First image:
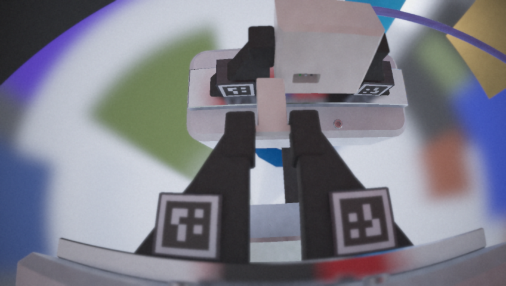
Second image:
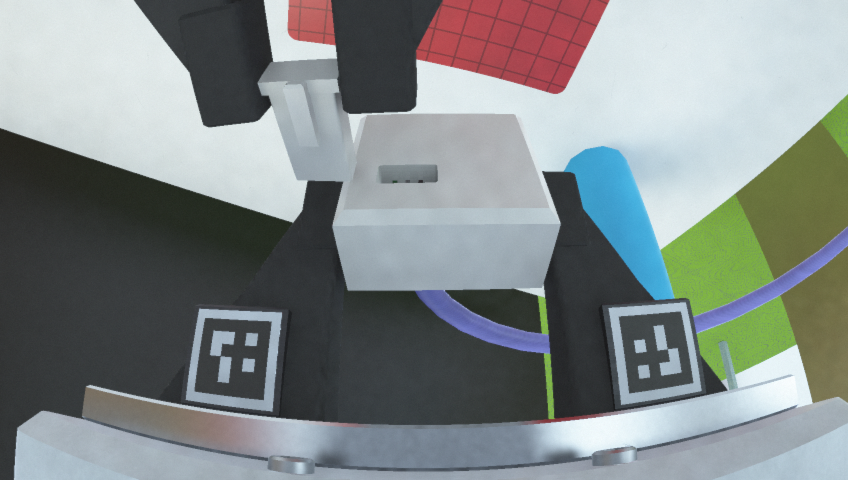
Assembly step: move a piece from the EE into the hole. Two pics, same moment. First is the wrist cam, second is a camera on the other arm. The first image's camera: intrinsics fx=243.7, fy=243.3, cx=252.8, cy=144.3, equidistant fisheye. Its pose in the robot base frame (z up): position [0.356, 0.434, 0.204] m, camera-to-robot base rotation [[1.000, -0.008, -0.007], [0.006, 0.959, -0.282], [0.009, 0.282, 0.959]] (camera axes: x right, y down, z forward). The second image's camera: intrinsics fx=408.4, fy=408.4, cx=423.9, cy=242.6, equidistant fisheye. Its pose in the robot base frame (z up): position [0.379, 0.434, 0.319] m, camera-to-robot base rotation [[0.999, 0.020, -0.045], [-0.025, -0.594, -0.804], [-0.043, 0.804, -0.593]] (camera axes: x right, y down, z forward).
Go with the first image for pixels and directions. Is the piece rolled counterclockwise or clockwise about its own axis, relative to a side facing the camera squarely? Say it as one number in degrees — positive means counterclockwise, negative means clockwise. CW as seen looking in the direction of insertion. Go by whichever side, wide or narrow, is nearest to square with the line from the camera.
-6
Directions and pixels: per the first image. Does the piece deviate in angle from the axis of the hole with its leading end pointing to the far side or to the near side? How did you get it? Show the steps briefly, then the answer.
If it were straight, the piece would be seen about 50° from end-on
It's seen about 61° from end-on
Its back end leans 61 - 50 = 11° to the far side, so its leading end points to the near side
=> near side
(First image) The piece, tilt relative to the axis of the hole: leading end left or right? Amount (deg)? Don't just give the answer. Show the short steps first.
Leading end at x=269, y=80
10 mm back along its center line: x=271, y=108
If it were straight, that would be at x=271, y=105
The difference has a component of 0.5 px left
At about 3.16 px/mm, that's 0.5 / 3.16 = 0.2 mm
Its back end leans asin(0.2 / 10) = 1° that way, so its leading end points right
=> 1 degree right
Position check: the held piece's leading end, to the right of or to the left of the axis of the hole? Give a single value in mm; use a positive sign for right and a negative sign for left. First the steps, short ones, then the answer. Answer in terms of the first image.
Leading end at x=269, y=80, hole at x=306, y=78
Gap along the axis ≈ 0.9 mm
Pushed straight in, it lands at x=269, y=79
Its miss has a component of 36.6 px left
Scale that way ≈ 2.95 px/mm
Offset = 36.6 / 2.95 = 12.4 mm
=> -12.4
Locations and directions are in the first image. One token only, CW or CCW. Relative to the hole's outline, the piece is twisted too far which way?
CW
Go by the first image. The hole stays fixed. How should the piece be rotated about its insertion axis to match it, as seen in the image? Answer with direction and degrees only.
counterclockwise 4 degrees
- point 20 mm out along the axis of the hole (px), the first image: x=314, y=130
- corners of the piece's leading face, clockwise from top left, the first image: x=256, y=77, x=284, y=77, x=282, y=84, x=256, y=84
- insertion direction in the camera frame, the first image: [0.00, -0.91, 0.42]
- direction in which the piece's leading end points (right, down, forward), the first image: [-0.02, -0.97, 0.25]
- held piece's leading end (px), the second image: x=326, y=171
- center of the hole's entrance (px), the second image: x=407, y=173
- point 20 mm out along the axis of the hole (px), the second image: x=400, y=47
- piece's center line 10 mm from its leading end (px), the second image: x=314, y=121
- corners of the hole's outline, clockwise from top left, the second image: x=378, y=165, x=437, y=164, x=438, y=182, x=375, y=183
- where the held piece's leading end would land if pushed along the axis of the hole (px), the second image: x=327, y=176
